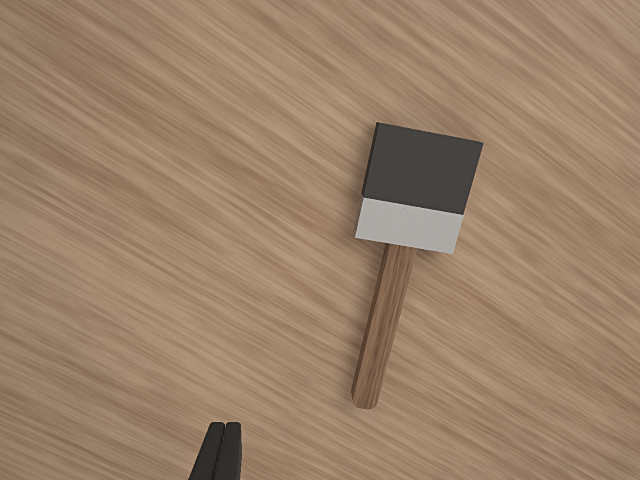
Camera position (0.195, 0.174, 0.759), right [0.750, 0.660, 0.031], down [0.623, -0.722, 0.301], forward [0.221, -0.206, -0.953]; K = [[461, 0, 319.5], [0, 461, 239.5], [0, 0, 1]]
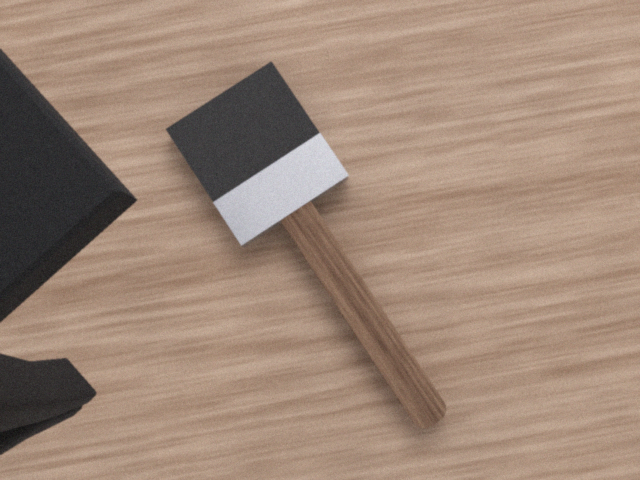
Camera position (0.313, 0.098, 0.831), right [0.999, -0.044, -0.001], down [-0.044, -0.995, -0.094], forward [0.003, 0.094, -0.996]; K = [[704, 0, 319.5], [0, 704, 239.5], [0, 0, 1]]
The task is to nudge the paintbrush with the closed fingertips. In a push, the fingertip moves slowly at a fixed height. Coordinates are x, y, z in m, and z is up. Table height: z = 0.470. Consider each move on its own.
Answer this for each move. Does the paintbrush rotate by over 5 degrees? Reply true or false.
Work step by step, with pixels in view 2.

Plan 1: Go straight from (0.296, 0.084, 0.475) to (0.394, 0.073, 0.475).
Center of mass: (295, 211)
Path: (288, 336) to (485, 349)
Looking along the push, its line passes 0.063 m right of the center of mass.
Pushing on the right turns it counterclockwise.
Answer: true

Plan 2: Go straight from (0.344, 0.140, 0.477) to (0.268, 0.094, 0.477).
Center of mass: (295, 211)
Path: (378, 220) to (231, 317)
Looking along the push, its line passes 0.027 m left of the center of mass.
Pushing on the left turns it clockwise.
Answer: true

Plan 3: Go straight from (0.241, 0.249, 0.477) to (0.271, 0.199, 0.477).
Center of mass: (295, 211)
Path: (170, 21) to (230, 112)
The line of the push goes through the center of mass.
That leaves almost no lever to turn it.
Answer: false

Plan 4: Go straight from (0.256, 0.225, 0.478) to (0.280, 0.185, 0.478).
Center of mass: (295, 211)
Path: (199, 64) to (248, 138)
Looking along the push, its line passes 0.001 m left of the center of mass.
That leaves almost no lever to turn it.
Answer: false

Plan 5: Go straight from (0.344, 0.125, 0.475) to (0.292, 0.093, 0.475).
Center of mass: (295, 211)
Path: (380, 250) to (279, 317)
Looking along the push, its line passes 0.040 m left of the center of mass.
Pushing on the left turns it clockwise.
Answer: true

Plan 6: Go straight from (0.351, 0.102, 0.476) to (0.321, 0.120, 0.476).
Center of mass: (295, 211)
Path: (397, 295) to (335, 262)
Looking along the push, its line passes 0.013 m left of the center of mass.
Pushing on the left turns it clockwise.
Answer: true
